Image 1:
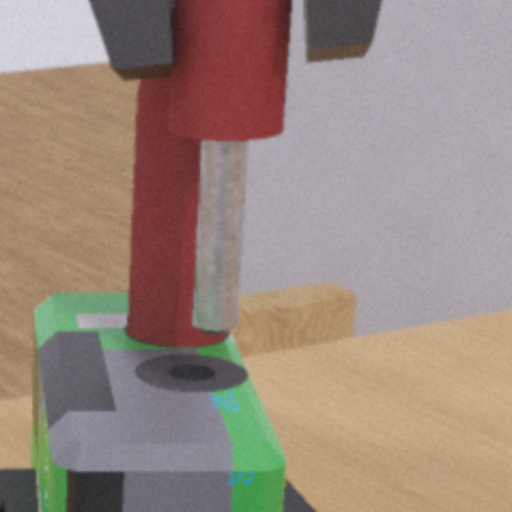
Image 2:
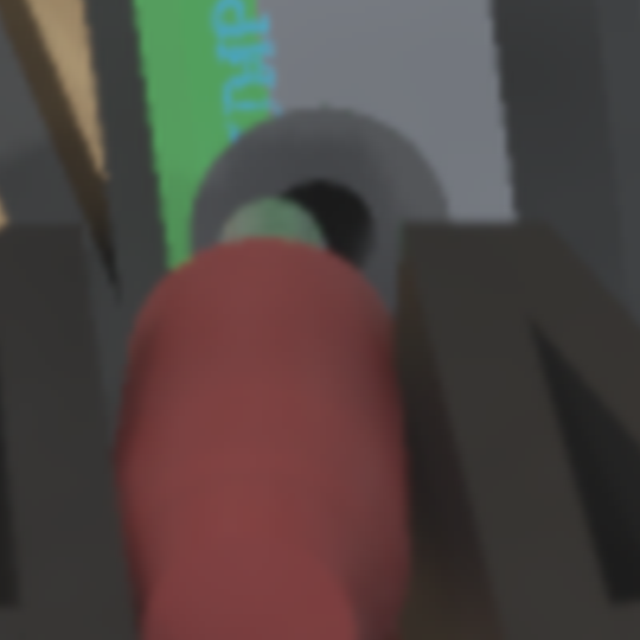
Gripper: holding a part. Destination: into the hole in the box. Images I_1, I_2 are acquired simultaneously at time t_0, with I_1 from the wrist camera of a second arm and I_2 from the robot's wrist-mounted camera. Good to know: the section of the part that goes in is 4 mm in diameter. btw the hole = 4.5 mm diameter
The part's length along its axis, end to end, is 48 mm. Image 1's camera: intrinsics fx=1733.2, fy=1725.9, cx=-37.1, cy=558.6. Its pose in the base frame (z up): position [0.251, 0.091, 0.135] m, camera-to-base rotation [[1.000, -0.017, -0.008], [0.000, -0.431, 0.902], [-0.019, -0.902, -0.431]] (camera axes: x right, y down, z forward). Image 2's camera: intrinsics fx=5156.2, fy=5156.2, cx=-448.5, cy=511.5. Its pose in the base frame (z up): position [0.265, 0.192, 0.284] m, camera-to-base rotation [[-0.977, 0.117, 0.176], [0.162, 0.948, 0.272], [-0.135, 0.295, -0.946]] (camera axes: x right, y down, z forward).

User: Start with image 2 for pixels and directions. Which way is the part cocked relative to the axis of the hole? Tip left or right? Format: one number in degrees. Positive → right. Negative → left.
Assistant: 0
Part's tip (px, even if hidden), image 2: [271, 245]

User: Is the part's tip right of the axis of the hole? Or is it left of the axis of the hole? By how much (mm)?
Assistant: Left, 1.8 mm

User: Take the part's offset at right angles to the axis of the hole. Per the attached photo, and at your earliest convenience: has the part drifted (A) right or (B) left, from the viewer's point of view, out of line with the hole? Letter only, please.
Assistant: B
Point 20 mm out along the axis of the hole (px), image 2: [311, 369]

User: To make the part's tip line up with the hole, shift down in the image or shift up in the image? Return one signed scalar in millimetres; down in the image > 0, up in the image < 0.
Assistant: 0.6
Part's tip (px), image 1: [214, 329]
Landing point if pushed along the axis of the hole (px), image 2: [273, 218]
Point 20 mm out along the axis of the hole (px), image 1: [204, 155]
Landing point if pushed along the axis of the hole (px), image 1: [211, 376]
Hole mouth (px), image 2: [319, 234]
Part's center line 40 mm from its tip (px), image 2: [253, 554]
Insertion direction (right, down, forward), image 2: [0.15, -0.30, 0.94]
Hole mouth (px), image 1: [191, 373]

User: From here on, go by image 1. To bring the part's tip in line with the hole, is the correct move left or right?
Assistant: Left

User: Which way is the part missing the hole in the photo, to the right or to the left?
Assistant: It's missing it to the right.

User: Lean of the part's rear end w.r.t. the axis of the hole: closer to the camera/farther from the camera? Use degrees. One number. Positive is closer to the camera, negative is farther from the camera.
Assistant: 0
